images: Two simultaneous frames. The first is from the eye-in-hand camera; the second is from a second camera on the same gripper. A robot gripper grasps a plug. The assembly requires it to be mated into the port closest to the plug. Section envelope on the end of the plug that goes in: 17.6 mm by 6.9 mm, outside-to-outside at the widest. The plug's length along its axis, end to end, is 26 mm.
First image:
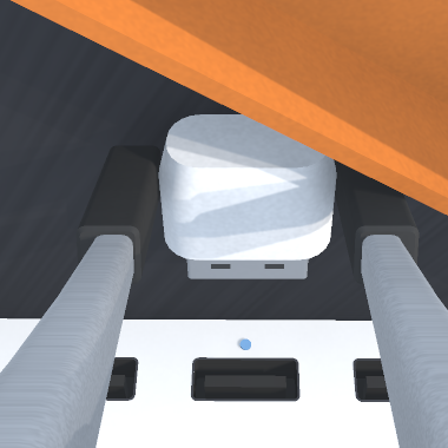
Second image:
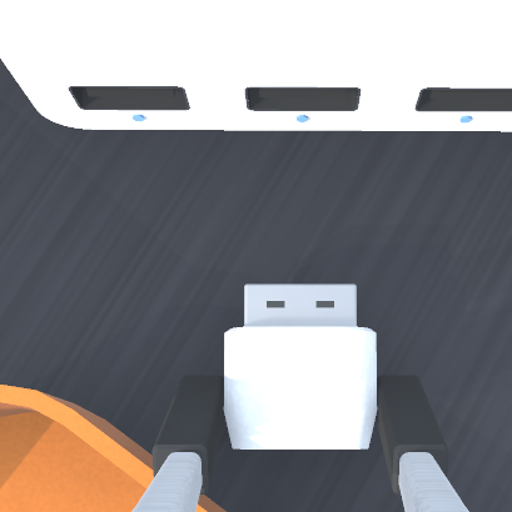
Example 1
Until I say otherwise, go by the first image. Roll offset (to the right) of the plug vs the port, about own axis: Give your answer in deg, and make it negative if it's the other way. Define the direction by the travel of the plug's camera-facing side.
0
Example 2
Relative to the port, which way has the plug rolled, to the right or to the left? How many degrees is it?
0 degrees
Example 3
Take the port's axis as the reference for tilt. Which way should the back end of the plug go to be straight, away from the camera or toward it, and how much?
Toward the camera, 5 degrees.
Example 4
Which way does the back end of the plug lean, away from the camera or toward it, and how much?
Away from the camera, 5 degrees.
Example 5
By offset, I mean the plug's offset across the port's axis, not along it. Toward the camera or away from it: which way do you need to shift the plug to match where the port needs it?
Toward
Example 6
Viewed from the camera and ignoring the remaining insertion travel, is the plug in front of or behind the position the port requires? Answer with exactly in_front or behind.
behind
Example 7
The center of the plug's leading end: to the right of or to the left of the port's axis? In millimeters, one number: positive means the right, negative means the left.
0.3
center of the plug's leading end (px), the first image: (247, 260)
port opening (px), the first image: (245, 379)
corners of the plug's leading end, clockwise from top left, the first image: (190, 242), (304, 242), (307, 279), (187, 279)
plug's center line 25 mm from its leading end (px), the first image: (247, 143)
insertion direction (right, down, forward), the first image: [0.00, 0.69, 0.73]
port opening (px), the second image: (302, 99)
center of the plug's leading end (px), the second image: (300, 287)
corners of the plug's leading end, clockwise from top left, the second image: (244, 283), (356, 283), (353, 291), (247, 291)
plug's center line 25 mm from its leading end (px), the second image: (300, 444)
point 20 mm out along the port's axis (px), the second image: (302, 215)
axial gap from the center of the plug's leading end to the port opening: 30.8 mm
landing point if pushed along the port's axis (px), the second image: (300, 111)
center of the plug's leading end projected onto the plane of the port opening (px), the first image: (247, 357)
